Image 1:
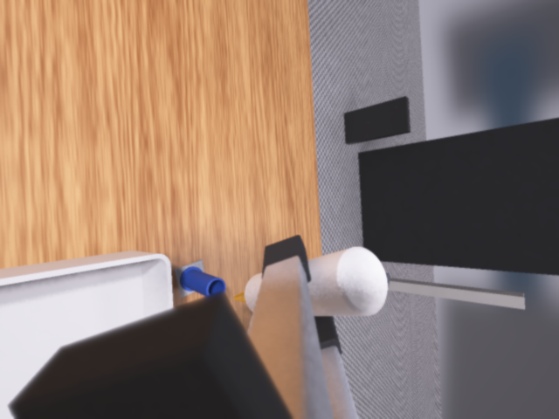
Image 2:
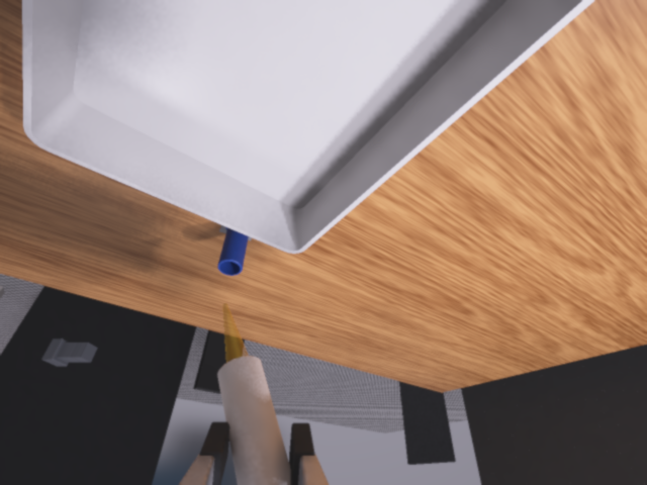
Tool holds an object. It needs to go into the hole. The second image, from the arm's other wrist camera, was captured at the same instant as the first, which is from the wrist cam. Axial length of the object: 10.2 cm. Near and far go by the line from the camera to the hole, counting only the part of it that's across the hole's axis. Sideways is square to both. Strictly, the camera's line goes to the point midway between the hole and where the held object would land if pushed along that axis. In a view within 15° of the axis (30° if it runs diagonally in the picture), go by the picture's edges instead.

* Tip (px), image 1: (235, 297)
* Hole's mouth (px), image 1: (216, 288)
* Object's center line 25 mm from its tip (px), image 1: (253, 295)
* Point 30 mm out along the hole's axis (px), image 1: (242, 299)
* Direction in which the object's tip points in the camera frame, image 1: [-0.49, 0.31, 0.81]
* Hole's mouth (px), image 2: (229, 268)
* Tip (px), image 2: (224, 304)
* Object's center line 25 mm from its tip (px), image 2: (234, 346)
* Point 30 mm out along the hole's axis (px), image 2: (220, 311)
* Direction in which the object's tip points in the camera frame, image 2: [-0.37, -0.67, 0.64]
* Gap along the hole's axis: 26.8 mm
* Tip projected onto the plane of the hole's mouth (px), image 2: (233, 266)
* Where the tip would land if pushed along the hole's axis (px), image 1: (213, 288)
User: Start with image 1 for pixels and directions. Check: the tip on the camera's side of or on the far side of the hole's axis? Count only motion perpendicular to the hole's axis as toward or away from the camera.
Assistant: Camera's side
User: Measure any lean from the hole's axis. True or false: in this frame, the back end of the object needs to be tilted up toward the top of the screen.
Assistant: False
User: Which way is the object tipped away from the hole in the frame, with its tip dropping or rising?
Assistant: dropping
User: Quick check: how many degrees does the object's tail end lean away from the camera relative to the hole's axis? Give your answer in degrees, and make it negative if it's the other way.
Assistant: -17
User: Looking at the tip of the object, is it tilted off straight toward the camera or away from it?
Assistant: Away
